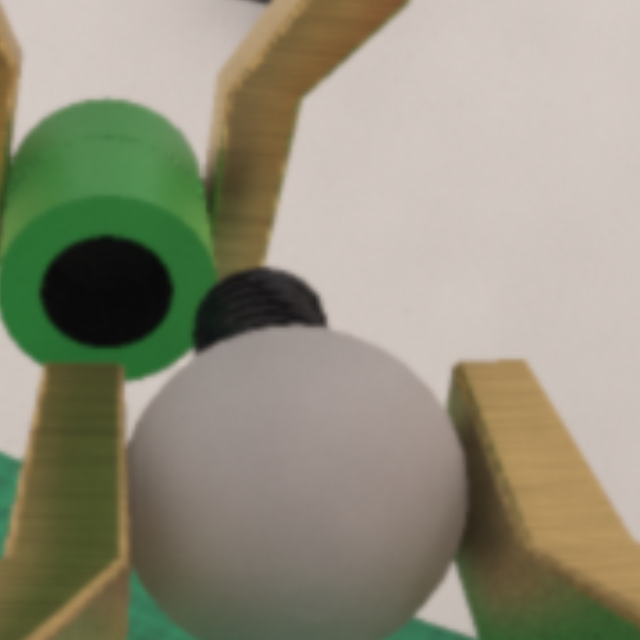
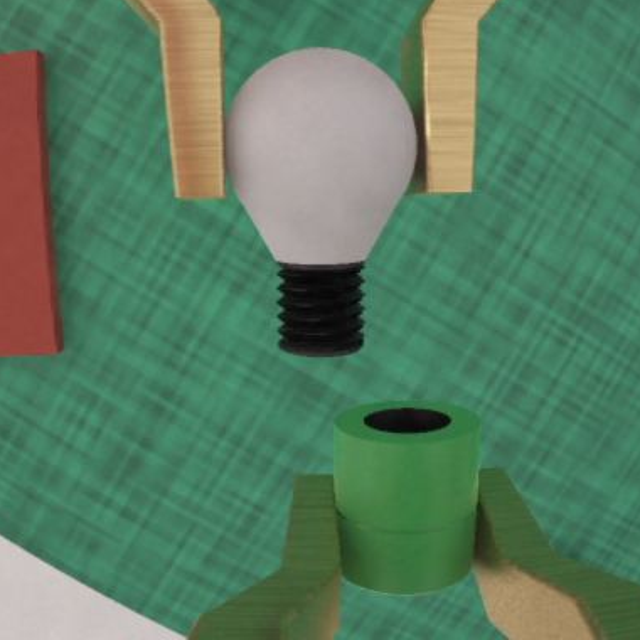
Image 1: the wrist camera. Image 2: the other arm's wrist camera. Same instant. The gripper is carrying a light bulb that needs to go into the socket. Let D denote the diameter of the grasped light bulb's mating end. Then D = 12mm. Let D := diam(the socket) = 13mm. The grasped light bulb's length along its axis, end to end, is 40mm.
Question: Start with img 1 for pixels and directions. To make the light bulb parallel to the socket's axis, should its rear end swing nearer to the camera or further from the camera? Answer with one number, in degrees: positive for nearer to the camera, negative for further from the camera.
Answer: -3
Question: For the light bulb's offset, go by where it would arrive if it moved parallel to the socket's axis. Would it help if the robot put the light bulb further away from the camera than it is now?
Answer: Yes
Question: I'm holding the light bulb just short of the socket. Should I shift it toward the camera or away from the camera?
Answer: I should shift it away from the camera.
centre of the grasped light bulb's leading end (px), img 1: (257, 322)
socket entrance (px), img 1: (106, 293)
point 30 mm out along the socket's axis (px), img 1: (109, 479)
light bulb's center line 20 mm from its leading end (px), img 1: (282, 444)
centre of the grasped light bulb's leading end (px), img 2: (321, 347)
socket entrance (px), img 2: (407, 420)
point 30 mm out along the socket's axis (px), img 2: (407, 214)
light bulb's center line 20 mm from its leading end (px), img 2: (320, 198)
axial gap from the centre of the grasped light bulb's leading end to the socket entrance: 13 mm
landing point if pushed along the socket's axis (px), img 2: (322, 435)
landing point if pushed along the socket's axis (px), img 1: (245, 255)
